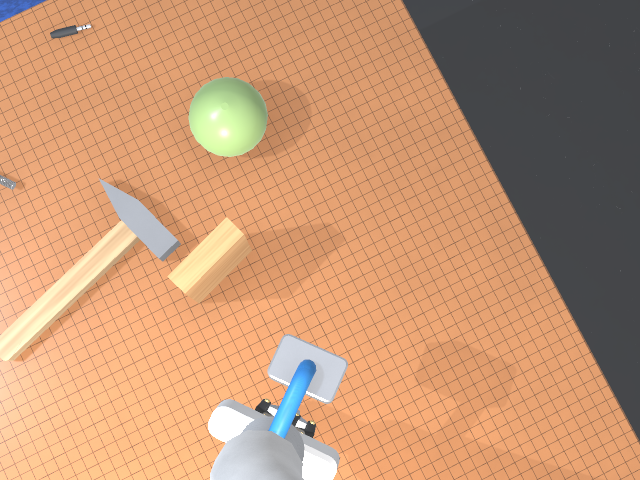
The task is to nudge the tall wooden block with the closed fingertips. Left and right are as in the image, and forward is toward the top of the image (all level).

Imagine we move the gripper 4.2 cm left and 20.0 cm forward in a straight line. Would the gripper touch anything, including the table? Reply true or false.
true
